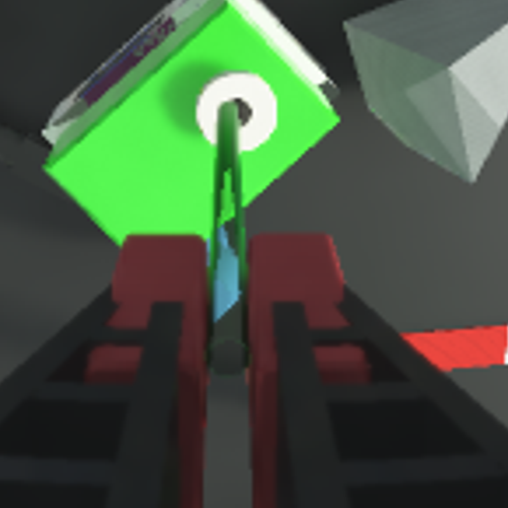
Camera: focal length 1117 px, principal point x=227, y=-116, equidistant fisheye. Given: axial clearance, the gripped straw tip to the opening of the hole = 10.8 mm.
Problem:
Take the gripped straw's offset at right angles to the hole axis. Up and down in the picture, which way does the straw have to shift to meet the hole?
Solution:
Down
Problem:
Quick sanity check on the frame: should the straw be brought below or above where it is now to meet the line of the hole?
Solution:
Below
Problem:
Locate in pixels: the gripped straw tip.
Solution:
x=227, y=111
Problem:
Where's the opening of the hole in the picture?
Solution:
x=236, y=113
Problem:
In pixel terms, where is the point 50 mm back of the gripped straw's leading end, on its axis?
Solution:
x=227, y=176
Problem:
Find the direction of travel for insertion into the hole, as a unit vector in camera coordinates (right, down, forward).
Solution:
[-0.03, 0.00, 1.00]
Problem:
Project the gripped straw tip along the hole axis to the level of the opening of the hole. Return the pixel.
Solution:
x=226, y=100
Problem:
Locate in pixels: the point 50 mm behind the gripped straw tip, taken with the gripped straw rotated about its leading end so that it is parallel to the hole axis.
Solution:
x=238, y=176
